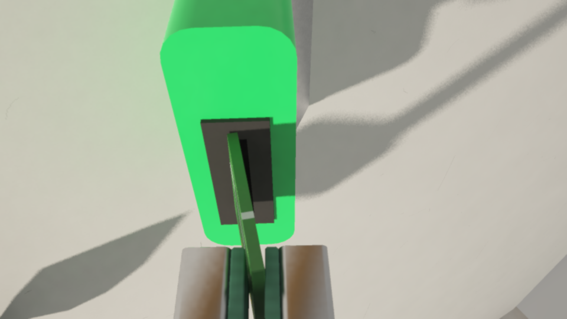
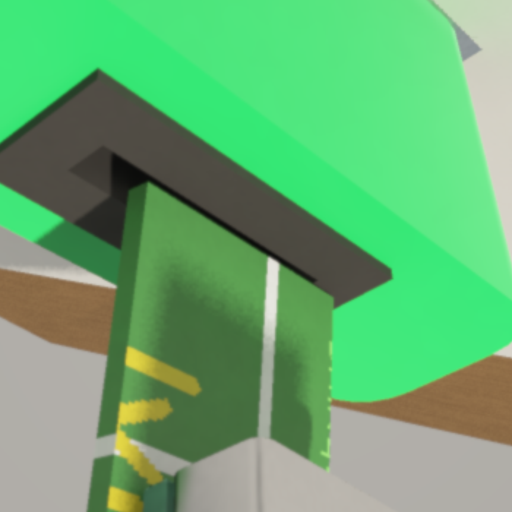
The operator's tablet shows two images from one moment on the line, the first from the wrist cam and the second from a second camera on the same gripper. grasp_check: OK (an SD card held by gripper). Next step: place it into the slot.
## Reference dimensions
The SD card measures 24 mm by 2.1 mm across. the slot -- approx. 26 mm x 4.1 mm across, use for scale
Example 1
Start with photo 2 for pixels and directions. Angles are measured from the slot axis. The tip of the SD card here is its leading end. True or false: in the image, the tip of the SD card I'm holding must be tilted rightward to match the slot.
False

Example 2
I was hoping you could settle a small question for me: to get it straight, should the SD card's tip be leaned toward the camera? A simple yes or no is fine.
No

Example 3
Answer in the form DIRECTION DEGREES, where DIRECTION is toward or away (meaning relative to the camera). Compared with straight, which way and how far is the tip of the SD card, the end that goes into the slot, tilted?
toward 7.5

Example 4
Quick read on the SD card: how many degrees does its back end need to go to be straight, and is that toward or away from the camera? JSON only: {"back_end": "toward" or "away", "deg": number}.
{"back_end": "toward", "deg": 7.5}

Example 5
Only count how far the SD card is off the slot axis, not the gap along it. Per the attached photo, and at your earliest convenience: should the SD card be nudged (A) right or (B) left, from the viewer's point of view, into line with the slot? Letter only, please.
B

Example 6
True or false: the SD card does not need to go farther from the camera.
True

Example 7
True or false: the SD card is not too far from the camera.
False

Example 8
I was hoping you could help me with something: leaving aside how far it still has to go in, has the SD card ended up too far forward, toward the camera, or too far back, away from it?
back
